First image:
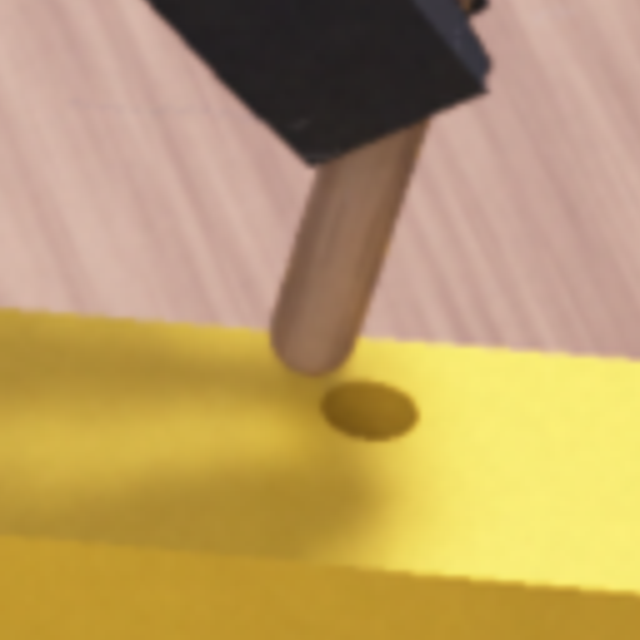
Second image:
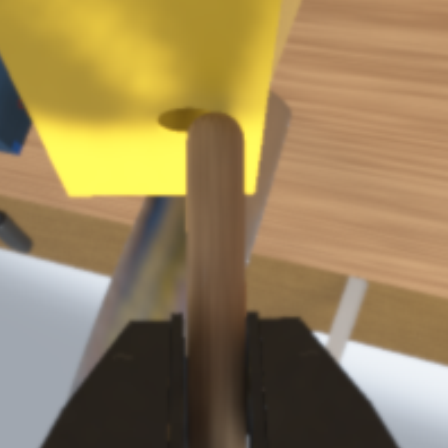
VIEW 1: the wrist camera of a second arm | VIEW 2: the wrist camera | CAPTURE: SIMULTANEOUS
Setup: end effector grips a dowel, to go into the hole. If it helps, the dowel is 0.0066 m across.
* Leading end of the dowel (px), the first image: [303, 365]
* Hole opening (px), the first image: [370, 410]
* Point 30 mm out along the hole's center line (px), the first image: [424, 63]
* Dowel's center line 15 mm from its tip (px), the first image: [354, 203]
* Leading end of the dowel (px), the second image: [215, 113]
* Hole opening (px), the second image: [188, 120]
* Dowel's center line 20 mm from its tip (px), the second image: [216, 293]
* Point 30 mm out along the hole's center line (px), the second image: [191, 376]
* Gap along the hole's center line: 1.3 mm
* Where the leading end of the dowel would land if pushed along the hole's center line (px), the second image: [215, 102]
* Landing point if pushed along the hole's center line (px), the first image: [301, 379]
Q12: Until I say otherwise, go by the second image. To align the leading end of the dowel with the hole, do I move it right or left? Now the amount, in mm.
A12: 3.0 mm left
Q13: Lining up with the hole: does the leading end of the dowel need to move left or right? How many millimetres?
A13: 3.0 mm left
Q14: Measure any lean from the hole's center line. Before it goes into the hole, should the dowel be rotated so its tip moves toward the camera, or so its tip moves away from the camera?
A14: It should be rotated so its tip moves away from the camera.
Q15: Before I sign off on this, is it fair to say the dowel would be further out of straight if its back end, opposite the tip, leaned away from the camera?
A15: Yes
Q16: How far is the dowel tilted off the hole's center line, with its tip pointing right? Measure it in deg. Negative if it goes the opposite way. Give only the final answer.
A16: 1
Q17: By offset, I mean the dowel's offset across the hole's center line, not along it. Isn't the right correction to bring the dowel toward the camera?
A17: No
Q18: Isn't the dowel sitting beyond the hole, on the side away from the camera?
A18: No
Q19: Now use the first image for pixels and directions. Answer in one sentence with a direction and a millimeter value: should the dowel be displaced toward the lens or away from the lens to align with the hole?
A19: It should be displaced 2.7 mm toward the lens.
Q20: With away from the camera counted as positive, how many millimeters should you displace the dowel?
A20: -2.7 mm
